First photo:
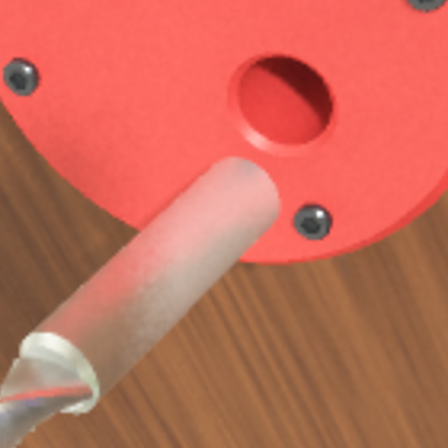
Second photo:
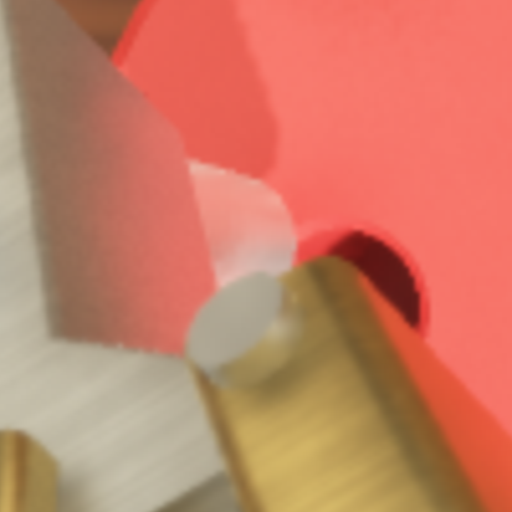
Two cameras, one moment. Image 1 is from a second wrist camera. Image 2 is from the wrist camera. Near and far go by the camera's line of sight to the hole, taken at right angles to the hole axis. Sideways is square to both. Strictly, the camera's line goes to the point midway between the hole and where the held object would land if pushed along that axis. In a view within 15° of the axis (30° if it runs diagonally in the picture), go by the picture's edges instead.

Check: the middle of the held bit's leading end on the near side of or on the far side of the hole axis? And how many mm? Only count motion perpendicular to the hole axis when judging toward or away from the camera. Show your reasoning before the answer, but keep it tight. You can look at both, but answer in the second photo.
The second photo: leading end at (231, 242), hole at (340, 306)
The first photo: leading end at (246, 192), hole at (281, 106)
Let g be the gap along the axis, d the offset away from the second photo's camera, and s the offset downward in the second photo
s ≈ -7.3 mm
In the second photo it looks 7.3 mm out along the axis: 0.32 g + 0.94 d + 0.04 s = 7.3
In the first photo it looks 11.8 mm out along the axis: 0.6 g + 0.3 d - 0.74 s = 11.8
Solving: g = 8.0 mm, d = 5.4 mm
=> 5.4 mm to the far side
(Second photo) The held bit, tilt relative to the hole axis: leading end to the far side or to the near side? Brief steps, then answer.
Leading end at (231, 242)
10 mm back along its center line: (204, 237)
If it were straight, that would be at (188, 249)
The difference has a component of 17.4 px to the near side
At about 11.47 px/mm, that's 17.4 / 11.47 = 1.5 mm
Its back end leans asin(1.5 / 10) = 9° that way, so its leading end points to the far side
=> Far side
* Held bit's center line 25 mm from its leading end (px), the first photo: (149, 285)
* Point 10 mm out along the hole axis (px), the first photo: (255, 147)
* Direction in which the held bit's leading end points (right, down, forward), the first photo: [0.56, -0.60, 0.56]
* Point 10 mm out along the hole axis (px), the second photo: (301, 316)
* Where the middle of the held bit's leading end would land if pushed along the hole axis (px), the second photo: (264, 236)
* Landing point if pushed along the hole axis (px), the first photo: (266, 159)
